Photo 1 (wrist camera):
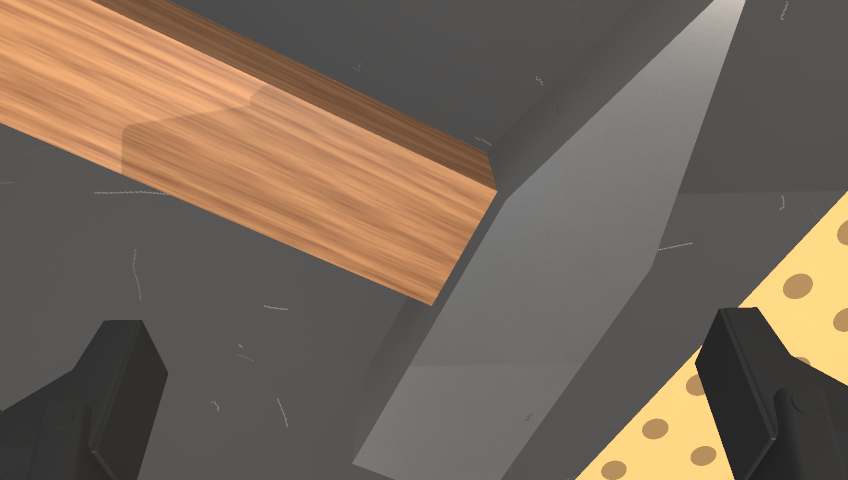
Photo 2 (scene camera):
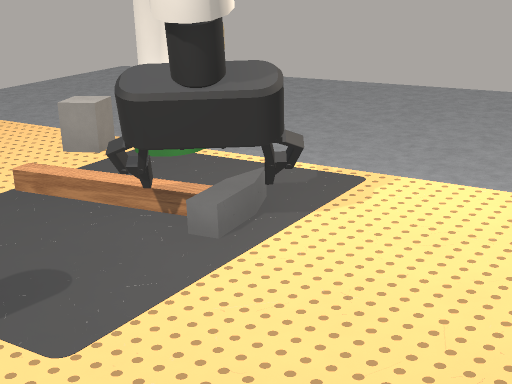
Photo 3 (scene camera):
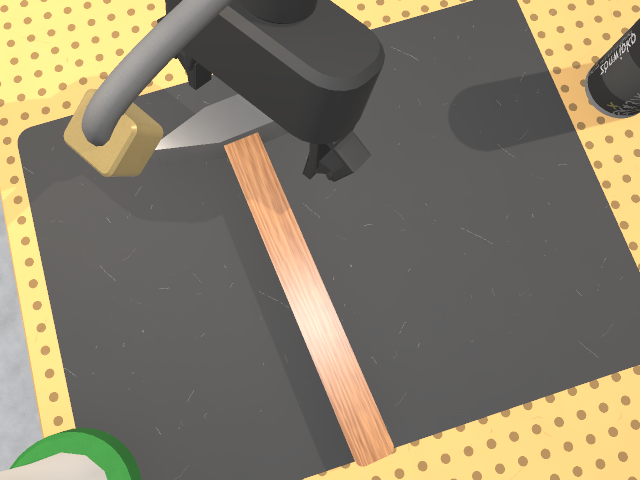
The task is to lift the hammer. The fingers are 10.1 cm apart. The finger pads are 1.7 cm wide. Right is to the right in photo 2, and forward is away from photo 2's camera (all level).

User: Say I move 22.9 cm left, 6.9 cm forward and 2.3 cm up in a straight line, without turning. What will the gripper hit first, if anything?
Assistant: Nothing
